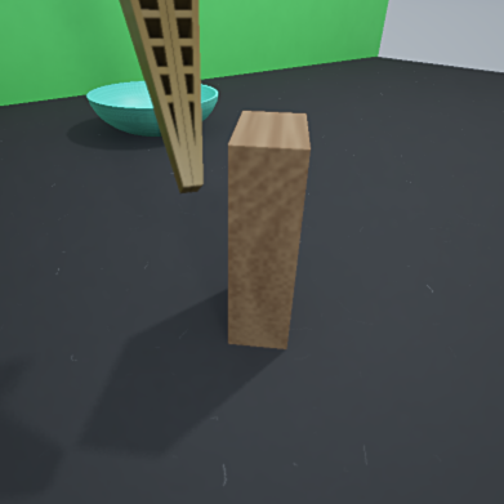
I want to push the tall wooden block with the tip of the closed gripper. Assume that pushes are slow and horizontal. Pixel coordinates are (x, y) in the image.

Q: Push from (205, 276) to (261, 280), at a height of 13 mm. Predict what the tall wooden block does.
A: It slides, and turns clockwise by about 30° (seen from above).
